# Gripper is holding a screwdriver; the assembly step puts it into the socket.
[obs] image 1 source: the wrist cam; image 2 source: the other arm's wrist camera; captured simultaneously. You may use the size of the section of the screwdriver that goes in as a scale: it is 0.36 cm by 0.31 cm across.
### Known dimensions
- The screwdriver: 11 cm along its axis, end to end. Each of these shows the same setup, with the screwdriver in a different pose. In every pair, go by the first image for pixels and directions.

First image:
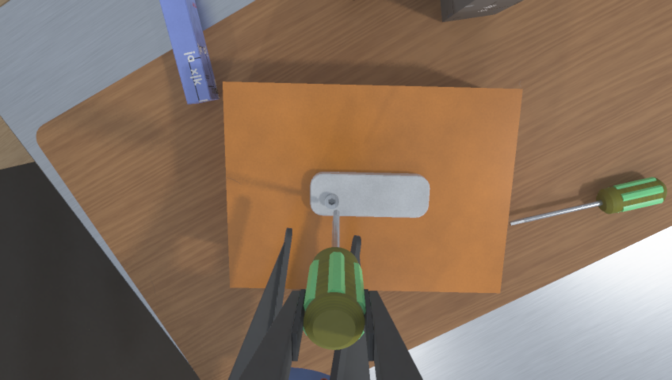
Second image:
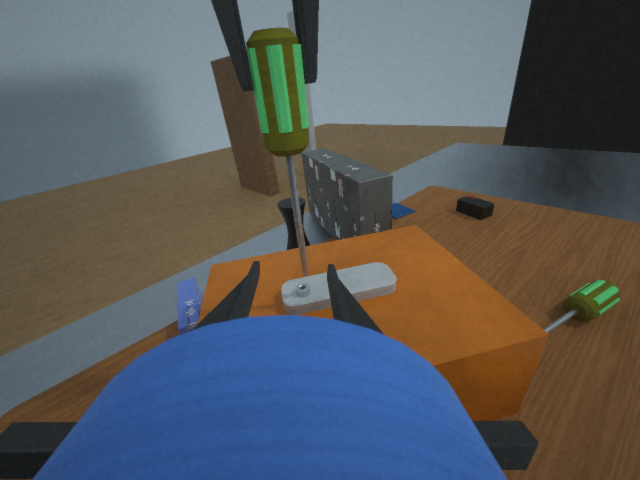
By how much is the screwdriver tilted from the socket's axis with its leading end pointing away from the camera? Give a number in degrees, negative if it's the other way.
-2.3
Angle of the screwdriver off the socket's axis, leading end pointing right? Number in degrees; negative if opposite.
-0.5
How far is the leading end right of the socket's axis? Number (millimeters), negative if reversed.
+2.9

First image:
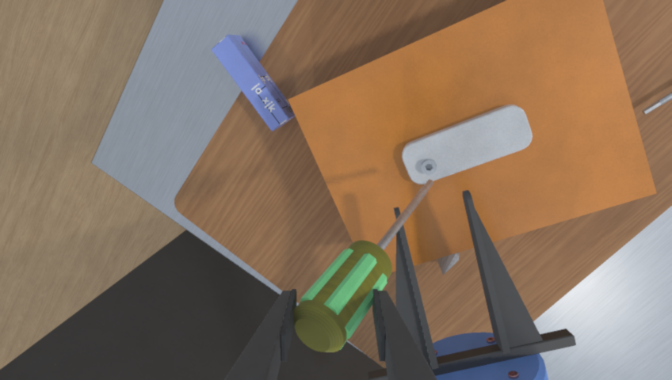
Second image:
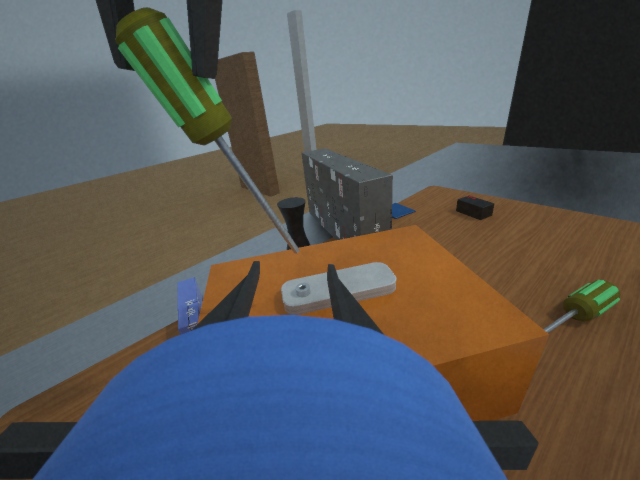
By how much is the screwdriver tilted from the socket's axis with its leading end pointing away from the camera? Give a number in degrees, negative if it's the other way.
-9.5
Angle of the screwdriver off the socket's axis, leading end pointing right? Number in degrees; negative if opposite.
+19.7
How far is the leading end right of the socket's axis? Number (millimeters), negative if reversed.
+0.5

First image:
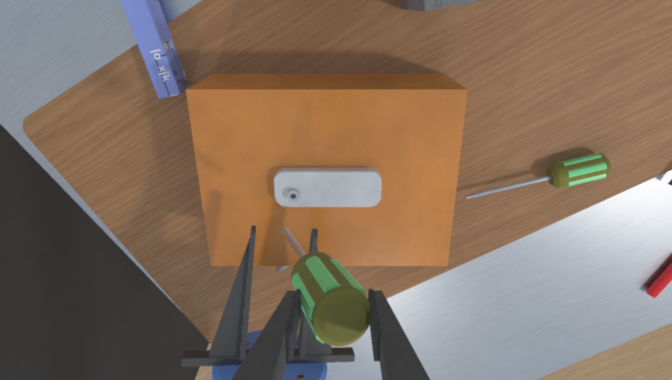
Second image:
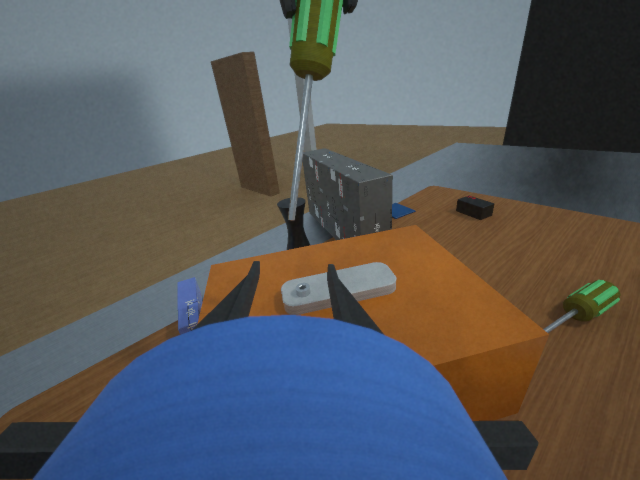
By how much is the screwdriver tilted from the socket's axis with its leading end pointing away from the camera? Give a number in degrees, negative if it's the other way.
+17.8
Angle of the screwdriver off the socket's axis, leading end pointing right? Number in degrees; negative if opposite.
-13.0
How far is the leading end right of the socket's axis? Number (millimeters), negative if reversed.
-0.1

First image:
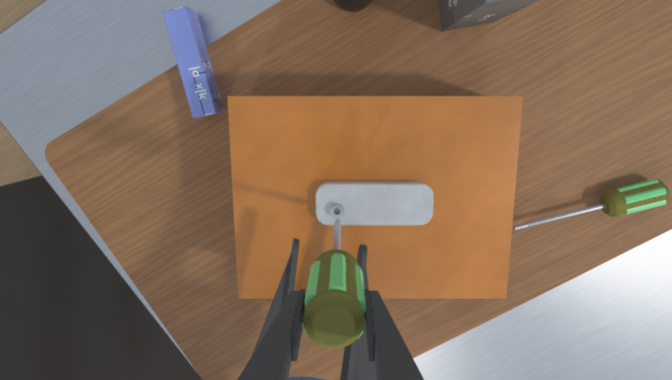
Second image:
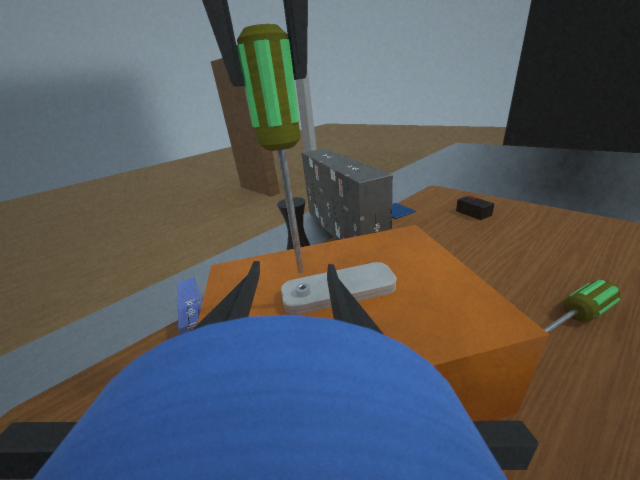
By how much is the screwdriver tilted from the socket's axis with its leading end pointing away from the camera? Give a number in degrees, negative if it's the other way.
0.0
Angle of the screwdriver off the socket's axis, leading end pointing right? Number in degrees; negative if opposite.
0.0
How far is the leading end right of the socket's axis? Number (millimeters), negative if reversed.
+0.6
